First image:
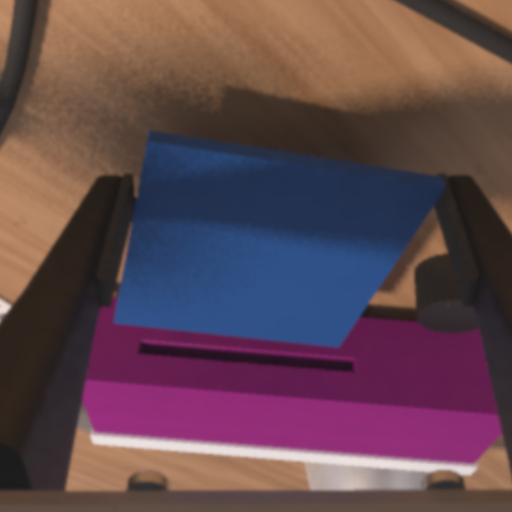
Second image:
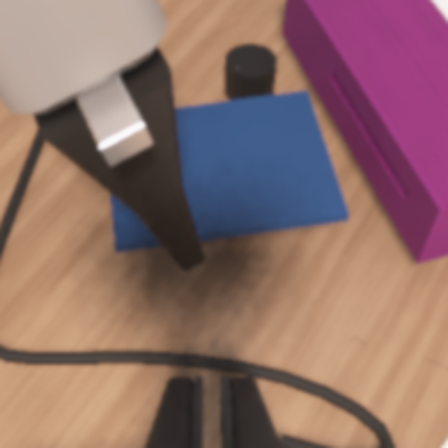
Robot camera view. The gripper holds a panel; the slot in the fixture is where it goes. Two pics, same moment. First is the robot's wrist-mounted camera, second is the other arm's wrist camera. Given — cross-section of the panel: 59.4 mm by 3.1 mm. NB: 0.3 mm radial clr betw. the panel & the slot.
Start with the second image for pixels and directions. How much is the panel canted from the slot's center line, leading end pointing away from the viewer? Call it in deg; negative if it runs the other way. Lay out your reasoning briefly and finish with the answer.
If it were straight, the panel would be seen about 68° from end-on
It's seen about 78° from end-on
Its rear end leans 78 - 68 = 10° away from the viewer, so its leading end points toward the viewer
So: -10
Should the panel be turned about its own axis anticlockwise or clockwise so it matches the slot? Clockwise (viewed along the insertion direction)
clockwise
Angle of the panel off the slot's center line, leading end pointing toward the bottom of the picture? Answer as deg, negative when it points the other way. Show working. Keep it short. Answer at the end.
Leading end at (326, 151)
30 mm back along its center line: (234, 163)
If it were straight, that would be at (238, 171)
The difference has a component of 8.6 px toward the top of the picture
At about 3.24 px/mm, that's 8.6 / 3.24 = 2.7 mm
Its rear end leans asin(2.7 / 30) = 5° that way, so its leading end points toward the bottom of the picture
So: 5
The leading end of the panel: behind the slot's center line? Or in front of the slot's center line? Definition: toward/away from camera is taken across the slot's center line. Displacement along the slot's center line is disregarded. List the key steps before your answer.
The second image: leading end at (326, 151), slot at (366, 131)
The first image: leading end at (229, 330), slot at (247, 356)
Let g be the gap along the axis, d the offset away from the second image's camera, and s the offset downward in the second image
s ≈ 3.4 mm
In the second image it looks 13.3 mm out along the axis: 0.91 g + 0.42 d = 13.3
In the first image it looks -5.2 mm across the axis (right is positive): 0.68 d - 0.73 s = -5.2
Solving: g = 16.5 mm, d = -4.0 mm
So: in front
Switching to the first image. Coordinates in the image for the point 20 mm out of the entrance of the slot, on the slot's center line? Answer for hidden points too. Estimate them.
(250, 324)
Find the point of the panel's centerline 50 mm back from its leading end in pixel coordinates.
(276, 220)
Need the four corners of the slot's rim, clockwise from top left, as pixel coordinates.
(141, 341), (354, 359), (354, 371), (138, 353)
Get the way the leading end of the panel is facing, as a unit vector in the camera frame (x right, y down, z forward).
[-0.25, 0.65, 0.72]
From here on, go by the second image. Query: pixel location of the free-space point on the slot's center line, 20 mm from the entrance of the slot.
(310, 144)
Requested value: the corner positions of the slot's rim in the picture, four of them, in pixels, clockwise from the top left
(332, 69), (408, 192), (405, 200), (330, 78)
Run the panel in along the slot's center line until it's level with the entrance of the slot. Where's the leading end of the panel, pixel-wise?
(373, 140)
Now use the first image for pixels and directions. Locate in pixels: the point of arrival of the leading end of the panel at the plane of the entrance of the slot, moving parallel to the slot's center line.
(228, 356)
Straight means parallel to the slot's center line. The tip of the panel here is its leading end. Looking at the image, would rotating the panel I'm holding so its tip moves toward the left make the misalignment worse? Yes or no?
Yes
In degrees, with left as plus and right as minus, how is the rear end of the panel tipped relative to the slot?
-10°
